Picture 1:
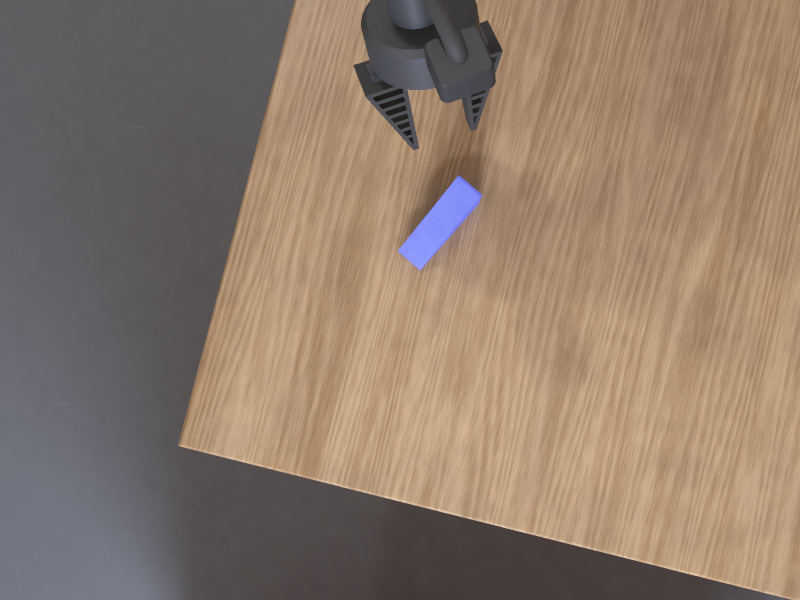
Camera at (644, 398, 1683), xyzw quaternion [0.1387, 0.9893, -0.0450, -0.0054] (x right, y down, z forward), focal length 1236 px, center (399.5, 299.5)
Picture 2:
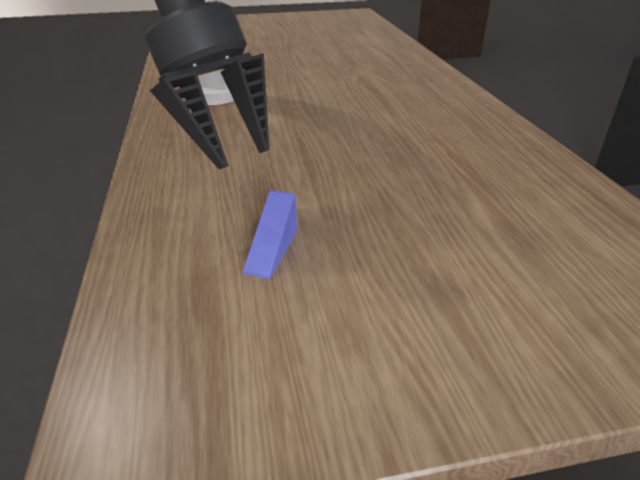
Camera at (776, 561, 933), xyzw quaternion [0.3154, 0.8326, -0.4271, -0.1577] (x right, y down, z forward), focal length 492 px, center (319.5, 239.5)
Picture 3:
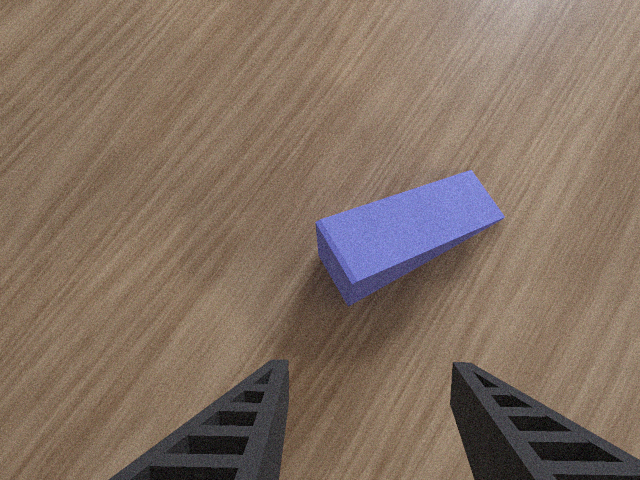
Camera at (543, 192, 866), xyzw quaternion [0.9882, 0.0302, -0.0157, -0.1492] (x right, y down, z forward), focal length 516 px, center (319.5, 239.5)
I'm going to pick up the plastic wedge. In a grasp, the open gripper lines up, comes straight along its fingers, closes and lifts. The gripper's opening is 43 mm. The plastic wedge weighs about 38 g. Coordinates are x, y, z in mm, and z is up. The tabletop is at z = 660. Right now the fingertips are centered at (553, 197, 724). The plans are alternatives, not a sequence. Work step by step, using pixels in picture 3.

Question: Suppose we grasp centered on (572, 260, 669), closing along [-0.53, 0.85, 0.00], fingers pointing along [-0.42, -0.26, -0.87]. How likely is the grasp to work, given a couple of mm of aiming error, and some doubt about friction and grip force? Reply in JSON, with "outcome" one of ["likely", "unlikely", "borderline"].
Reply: Open fingertips: (386, 185) and (442, 274)
Their height above the table: 9 mm
Way in: clear.
The fingers overlap it by 13 mm from their tips.
Width at the pads: 24 mm
Once gripped, the pads press on it head-on.
Weight: about 38 g
Center of mass: (392, 239)
The pads can hold that.
Answer: {"outcome": "likely"}

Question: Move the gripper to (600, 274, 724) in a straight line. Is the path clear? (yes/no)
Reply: Path of the gripper's tip: (369, 382) to (531, 133)
Height above the table: 64 mm to 64 mm
Nothing is in the way.
Answer: yes

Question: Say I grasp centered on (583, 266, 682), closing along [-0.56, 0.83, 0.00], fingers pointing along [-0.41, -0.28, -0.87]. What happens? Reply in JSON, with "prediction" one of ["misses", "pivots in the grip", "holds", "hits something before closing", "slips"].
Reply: Open fingertips: (416, 159) and (481, 250)
Their height above the table: 22 mm
Way in: clear.
Between the pads: nothing. They close 5 mm short of it.
Answer: {"prediction": "misses"}

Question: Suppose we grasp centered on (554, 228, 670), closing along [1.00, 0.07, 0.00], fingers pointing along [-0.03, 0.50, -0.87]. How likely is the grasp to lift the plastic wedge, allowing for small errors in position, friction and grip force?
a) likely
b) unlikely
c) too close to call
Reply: Open fingertips: (308, 302) and (421, 302)
Their height above the table: 10 mm
Way in: clear.
The fingers overlap it by 10 mm from their tips.
They meet a corner or a slope.
That's too steep for friction to hold.
Answer: b

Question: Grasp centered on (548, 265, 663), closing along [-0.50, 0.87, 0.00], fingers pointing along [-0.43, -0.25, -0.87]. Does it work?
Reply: Open fingertips: (331, 174) and (379, 262)
Their height above the table: 3 mm
Way in: a finger hits the plastic wedge at (432, 238).
Answer: No
